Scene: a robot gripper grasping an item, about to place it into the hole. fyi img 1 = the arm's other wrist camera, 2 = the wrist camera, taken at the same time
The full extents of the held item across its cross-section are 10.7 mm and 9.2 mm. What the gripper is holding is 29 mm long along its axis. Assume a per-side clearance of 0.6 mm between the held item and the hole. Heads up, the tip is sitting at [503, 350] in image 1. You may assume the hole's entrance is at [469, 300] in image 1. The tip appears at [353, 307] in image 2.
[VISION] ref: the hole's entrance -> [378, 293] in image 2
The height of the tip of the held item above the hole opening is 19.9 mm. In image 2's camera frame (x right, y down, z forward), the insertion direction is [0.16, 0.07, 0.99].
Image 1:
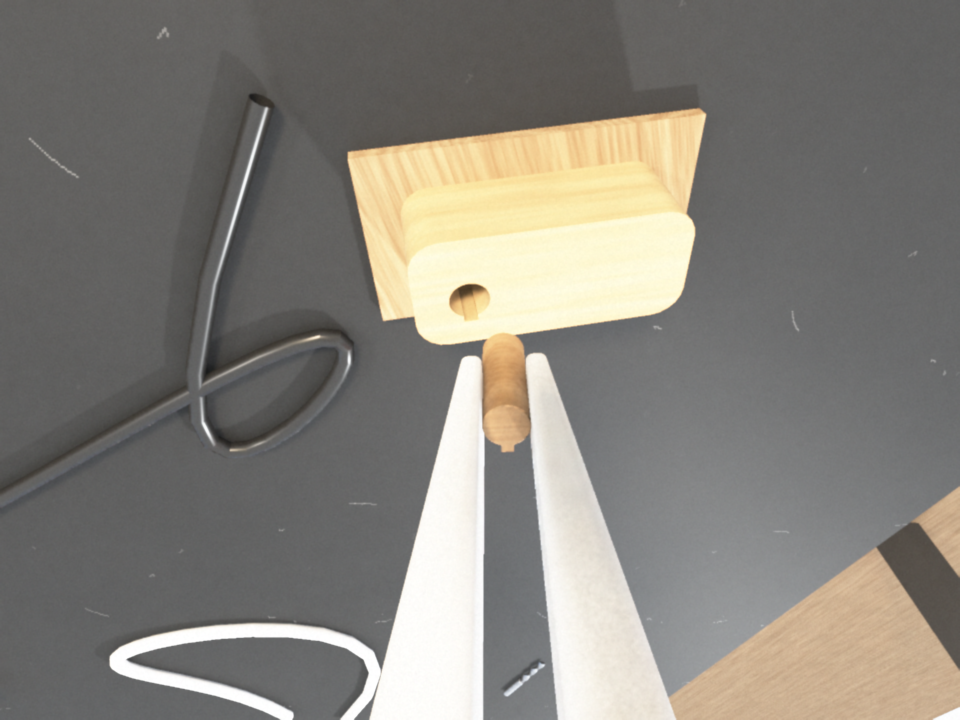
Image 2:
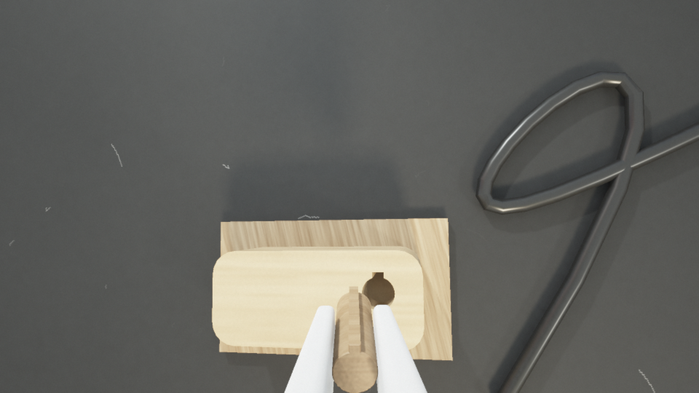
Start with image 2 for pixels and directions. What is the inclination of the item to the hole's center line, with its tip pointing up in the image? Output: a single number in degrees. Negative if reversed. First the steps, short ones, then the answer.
Tip at [353, 307]
20 mm back along its center line: [354, 348]
If it were straight, that would be at [340, 325]
The difference has a component of 22.8 px down in the image
At about 4.66 px/mm, that's 22.8 / 4.66 = 4.9 mm
Its rear end leans asin(4.9 / 20) = 14° that way, so its tip points up in the image
=> 14
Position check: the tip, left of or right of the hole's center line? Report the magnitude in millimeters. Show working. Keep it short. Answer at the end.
Tip at [353, 307], hole at [378, 293]
Gap along the axis ≈ 19.9 mm
Pushed straight in, it lands at [363, 294]
Its miss has a component of 15.2 px left
Scale that way ≈ 3.14 px/mm
Offset = 15.2 / 3.14 = 4.8 mm
=> 4.8 mm left
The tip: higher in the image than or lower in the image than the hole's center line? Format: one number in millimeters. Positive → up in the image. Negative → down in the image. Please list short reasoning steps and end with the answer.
Tip at [353, 307], hole at [378, 293]
Gap along the axis ≈ 19.9 mm
Pushed straight in, it lands at [363, 294]
Its miss has a component of 1.6 px down in the image
Scale that way ≈ 3.2 px/mm
Offset = 1.6 / 3.2 = 0.5 mm
=> -0.5
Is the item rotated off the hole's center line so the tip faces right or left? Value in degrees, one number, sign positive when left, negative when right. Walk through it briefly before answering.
Tip at [353, 307]
20 mm back along its center line: [354, 348]
If it were straight, that would be at [340, 325]
The difference has a component of 13.3 px right
At about 4.5 px/mm, that's 13.3 / 4.5 = 3.0 mm
Its rear end leans asin(3.0 / 20) = 9° that way, so its tip points left
=> 9
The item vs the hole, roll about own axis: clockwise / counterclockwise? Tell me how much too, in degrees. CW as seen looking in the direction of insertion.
1° clockwise
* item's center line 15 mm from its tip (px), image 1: [504, 386]
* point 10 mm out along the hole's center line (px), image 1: [475, 326]
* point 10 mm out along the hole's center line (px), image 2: [375, 299]
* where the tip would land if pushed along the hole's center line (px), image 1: [488, 296]
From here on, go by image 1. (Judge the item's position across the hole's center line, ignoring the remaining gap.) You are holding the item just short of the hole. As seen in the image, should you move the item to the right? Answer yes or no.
No
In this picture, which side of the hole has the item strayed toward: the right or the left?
It has strayed toward the right.
